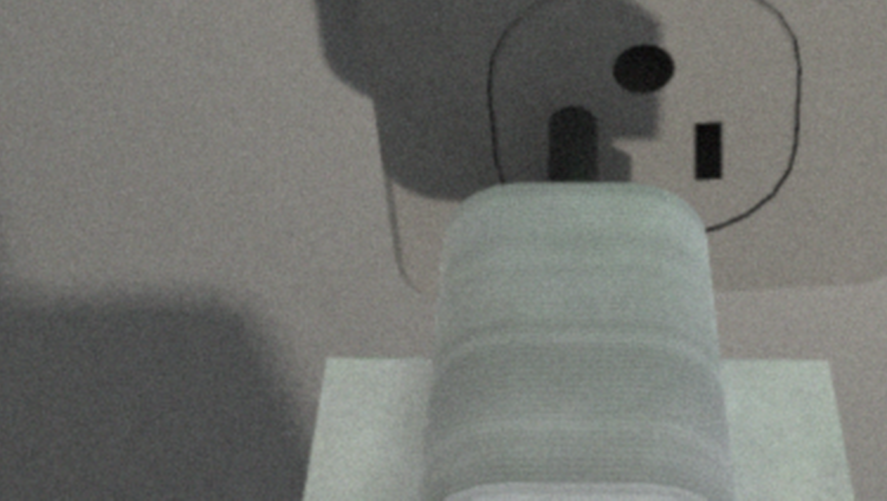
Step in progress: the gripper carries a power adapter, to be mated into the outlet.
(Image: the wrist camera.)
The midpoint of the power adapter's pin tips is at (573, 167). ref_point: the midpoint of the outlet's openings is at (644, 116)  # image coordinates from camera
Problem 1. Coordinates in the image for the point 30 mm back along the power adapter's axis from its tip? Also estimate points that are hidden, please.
(575, 400)
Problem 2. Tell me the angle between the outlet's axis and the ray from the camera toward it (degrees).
39°
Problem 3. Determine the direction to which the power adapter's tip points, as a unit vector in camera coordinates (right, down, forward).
[0.04, -0.53, 0.85]
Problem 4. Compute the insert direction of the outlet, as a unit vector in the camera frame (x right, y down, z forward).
[0.00, -0.54, 0.84]
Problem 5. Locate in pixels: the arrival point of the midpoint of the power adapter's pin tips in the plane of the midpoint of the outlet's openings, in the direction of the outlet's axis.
(572, 151)
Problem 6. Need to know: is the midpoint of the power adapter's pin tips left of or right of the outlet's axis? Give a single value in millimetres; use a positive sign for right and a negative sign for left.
-7.6
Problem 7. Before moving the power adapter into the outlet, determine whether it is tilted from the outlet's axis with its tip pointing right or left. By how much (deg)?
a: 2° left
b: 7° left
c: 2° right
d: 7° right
c
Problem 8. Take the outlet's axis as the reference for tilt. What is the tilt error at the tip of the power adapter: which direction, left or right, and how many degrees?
Right, 2°
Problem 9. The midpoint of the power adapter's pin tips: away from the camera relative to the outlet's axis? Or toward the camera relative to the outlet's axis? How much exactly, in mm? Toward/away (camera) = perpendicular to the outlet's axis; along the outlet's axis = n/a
away, 3.7 mm
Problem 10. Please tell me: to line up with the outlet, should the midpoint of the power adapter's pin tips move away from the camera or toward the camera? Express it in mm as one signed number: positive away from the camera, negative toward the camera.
-3.7
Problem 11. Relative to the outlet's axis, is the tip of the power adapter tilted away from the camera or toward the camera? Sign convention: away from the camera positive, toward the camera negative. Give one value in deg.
+1
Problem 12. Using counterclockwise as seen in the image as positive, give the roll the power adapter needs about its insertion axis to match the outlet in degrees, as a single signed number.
2
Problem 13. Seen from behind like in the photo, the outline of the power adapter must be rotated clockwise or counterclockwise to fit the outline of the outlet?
counterclockwise
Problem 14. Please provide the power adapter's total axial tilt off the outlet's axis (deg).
2°
